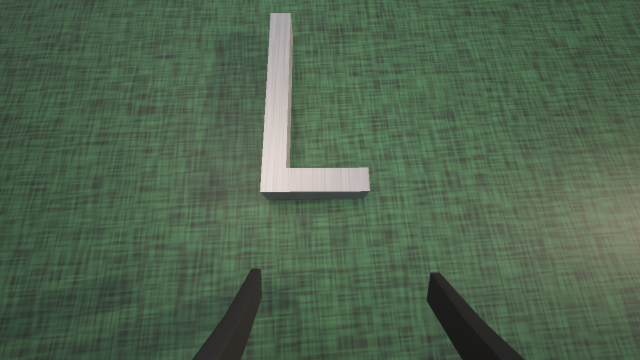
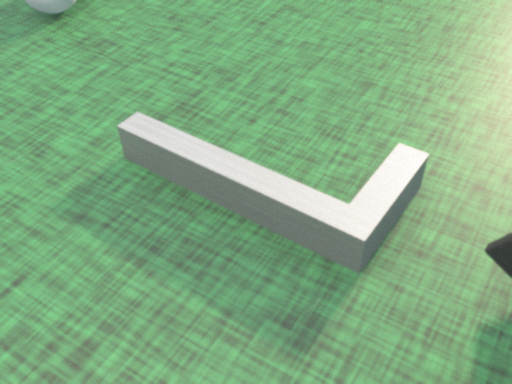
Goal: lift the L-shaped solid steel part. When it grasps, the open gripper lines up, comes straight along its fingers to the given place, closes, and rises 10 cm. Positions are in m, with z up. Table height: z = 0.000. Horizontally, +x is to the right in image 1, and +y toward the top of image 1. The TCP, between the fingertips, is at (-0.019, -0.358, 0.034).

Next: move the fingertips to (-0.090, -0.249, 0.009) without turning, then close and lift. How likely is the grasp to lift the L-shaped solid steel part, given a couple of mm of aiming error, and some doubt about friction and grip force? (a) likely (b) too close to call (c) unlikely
b
